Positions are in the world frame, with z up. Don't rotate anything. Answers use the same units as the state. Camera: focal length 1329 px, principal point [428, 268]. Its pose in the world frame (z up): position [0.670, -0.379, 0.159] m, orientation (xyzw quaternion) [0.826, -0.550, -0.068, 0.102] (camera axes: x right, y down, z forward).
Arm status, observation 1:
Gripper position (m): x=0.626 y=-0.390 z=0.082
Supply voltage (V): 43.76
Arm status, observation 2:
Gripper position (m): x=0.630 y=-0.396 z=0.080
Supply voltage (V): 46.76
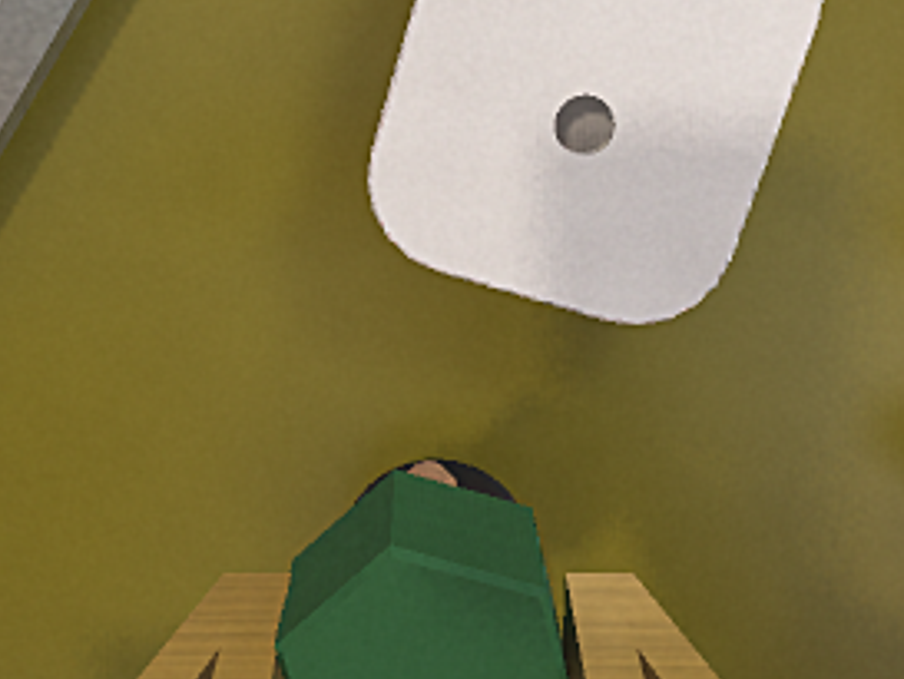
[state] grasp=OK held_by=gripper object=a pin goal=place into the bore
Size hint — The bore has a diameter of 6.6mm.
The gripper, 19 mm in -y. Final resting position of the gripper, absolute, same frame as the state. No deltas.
x=0.630 y=-0.415 z=0.080

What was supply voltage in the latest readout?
46.76 V
